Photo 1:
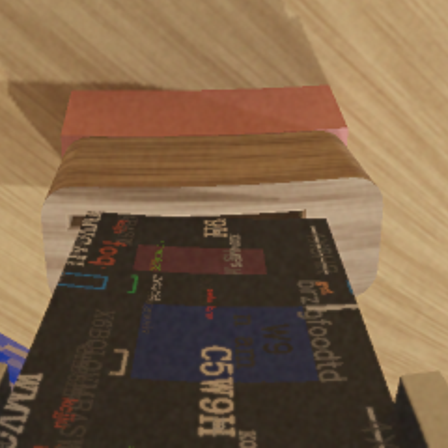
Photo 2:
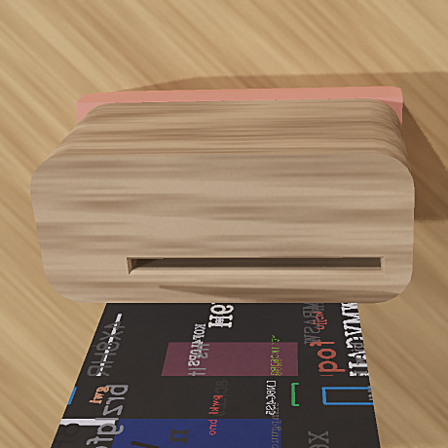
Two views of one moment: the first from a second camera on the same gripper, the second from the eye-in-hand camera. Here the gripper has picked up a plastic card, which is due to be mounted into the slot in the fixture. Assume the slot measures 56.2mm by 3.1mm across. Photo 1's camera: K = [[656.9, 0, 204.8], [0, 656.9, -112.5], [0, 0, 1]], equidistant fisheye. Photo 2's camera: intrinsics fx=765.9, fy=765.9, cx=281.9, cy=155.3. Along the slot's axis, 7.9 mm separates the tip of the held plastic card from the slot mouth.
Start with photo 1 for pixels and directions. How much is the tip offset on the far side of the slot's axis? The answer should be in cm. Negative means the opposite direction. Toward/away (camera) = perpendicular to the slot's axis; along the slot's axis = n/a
-0.5

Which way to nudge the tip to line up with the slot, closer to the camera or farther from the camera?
farther

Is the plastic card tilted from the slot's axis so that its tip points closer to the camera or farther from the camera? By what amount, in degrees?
0°

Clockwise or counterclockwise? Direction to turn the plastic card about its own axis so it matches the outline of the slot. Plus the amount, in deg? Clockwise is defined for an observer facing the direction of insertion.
counterclockwise, 2°

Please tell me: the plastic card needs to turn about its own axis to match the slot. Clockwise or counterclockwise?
counterclockwise

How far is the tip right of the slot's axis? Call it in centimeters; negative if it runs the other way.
0.5

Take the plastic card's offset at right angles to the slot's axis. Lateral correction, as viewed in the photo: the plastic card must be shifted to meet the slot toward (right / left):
Left

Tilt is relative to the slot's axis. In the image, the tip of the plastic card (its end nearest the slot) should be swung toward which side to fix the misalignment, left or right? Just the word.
left

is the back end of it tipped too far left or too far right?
left
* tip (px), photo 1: (206, 219)
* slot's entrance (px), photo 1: (186, 223)
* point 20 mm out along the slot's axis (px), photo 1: (189, 264)
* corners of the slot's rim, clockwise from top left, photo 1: (68, 216), (303, 211), (302, 222), (69, 227)
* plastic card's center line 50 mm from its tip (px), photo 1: (204, 354)
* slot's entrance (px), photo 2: (254, 265)
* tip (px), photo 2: (231, 304)
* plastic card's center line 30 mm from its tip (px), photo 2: (221, 396)
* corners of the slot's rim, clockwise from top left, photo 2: (129, 260), (381, 259), (381, 271), (131, 272)
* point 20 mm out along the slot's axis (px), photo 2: (244, 317)
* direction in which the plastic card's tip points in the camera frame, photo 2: [0.00, -0.37, 0.93]
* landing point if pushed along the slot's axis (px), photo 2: (236, 284)
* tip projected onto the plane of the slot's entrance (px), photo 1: (204, 204)
